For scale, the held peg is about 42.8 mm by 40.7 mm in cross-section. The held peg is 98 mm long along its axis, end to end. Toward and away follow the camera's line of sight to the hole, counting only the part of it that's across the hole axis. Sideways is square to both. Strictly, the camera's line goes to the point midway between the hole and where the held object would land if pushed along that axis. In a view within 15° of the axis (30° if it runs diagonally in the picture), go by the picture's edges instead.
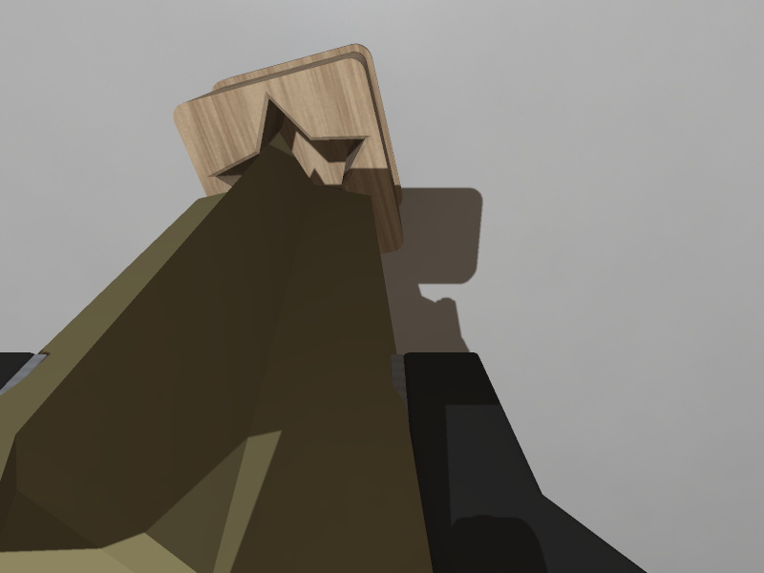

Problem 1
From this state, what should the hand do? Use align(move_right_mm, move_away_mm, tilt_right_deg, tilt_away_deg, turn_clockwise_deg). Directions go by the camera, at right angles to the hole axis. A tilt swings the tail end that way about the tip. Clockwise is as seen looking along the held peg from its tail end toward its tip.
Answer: align(-2.3, -5.3, -1, 4, -14)
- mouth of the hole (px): (296, 183)
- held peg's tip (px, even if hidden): (288, 222)
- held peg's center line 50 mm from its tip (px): (252, 323)
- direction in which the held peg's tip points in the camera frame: [-0.05, -0.44, 0.90]
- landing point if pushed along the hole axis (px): (296, 203)
